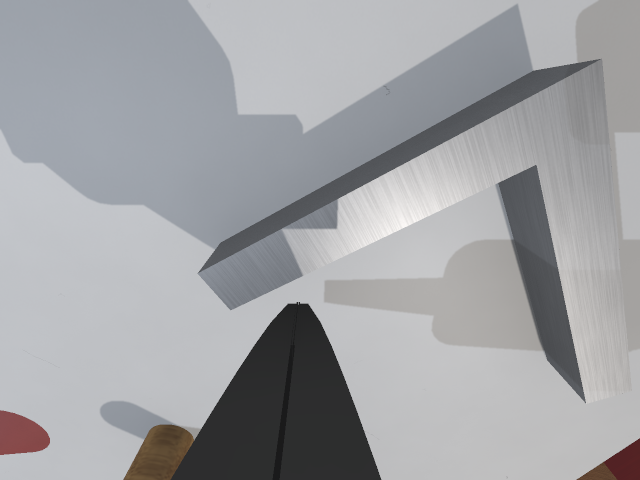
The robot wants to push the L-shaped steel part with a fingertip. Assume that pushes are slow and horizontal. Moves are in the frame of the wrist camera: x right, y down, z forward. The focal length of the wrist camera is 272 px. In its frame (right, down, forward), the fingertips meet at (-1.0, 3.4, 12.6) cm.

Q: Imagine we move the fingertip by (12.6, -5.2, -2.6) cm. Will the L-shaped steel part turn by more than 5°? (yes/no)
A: no

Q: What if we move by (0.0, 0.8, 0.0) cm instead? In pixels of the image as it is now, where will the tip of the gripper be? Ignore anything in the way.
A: (298, 330)

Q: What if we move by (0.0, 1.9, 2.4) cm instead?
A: (302, 335)

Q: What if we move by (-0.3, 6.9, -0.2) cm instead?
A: (292, 465)

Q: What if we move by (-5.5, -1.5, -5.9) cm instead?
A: (55, 318)

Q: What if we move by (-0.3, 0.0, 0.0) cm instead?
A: (291, 313)

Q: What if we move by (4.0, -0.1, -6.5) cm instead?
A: (454, 388)

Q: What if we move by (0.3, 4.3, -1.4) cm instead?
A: (304, 426)
